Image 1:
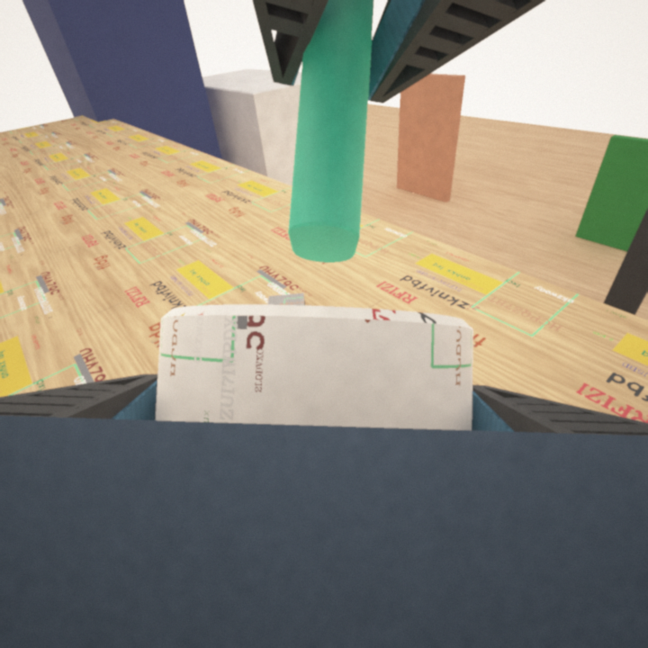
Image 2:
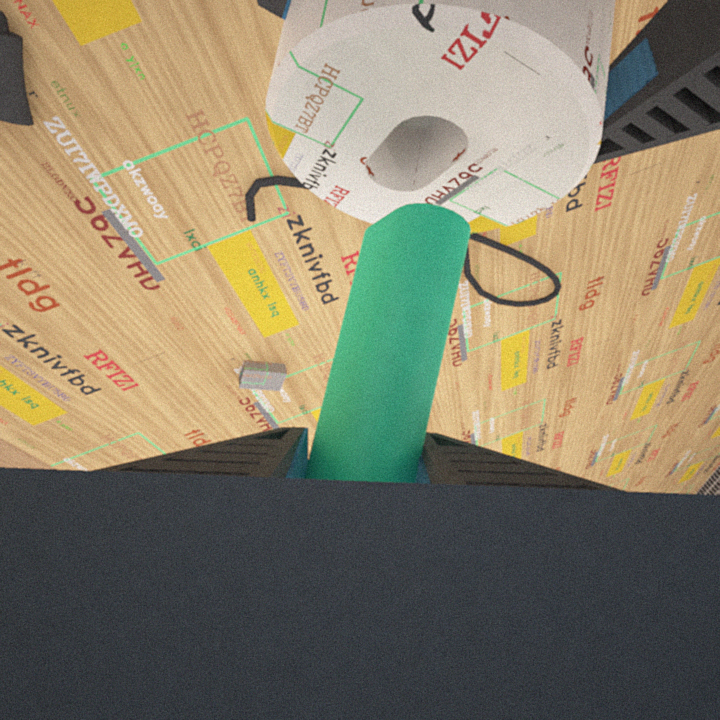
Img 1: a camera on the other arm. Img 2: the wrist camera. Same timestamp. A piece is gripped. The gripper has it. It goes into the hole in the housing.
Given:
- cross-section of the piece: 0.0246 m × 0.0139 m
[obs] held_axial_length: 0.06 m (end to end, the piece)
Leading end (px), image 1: (323, 246)
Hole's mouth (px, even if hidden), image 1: (329, 319)
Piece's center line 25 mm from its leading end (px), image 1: (331, 133)
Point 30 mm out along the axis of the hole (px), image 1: (334, 179)
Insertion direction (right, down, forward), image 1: [-0.03, 1.00, -0.05]
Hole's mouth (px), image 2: (413, 158)
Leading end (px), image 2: (414, 230)
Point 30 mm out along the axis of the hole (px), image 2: (387, 309)
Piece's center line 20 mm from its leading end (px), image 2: (389, 335)
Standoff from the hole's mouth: 14.9 mm
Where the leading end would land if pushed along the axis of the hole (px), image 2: (426, 157)
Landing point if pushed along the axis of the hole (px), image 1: (320, 318)

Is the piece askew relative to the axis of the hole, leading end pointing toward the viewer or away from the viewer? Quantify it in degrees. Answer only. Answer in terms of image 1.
Toward, 4°

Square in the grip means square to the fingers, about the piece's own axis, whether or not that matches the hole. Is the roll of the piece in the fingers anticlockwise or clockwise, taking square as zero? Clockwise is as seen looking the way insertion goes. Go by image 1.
Clockwise

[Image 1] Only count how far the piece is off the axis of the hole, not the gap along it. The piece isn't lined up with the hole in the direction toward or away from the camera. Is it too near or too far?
Too near

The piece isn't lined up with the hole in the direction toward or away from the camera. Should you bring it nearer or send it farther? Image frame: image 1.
Farther

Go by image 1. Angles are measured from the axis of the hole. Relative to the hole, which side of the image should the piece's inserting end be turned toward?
Right

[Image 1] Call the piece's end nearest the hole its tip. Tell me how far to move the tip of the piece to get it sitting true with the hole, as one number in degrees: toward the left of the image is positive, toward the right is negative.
-2°

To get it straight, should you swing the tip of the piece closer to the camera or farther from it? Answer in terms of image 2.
farther

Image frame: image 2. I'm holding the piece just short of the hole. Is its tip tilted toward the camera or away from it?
Toward the camera.
